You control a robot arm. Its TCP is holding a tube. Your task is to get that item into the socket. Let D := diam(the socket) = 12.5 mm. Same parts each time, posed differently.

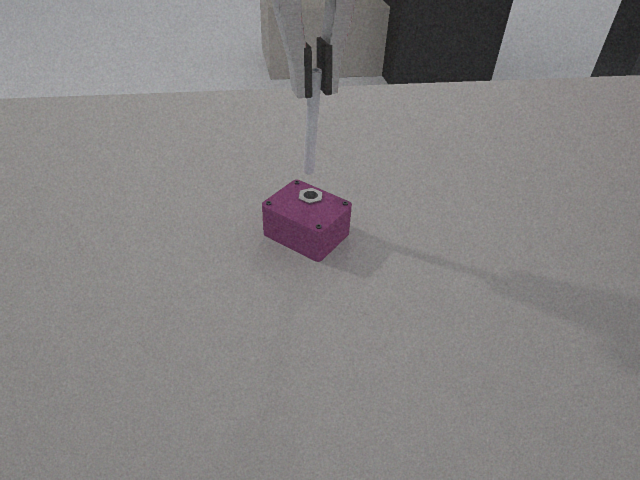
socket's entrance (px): (310, 194)

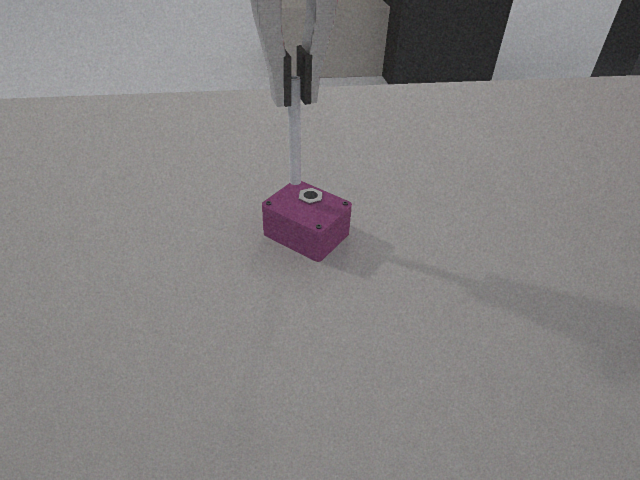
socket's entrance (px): (310, 194)

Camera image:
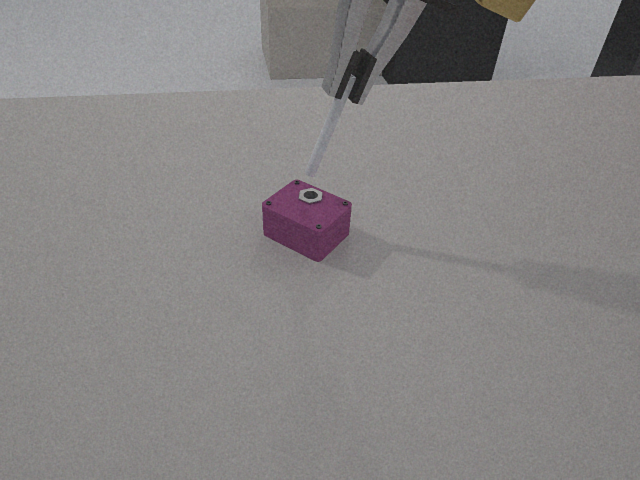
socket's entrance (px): (310, 194)
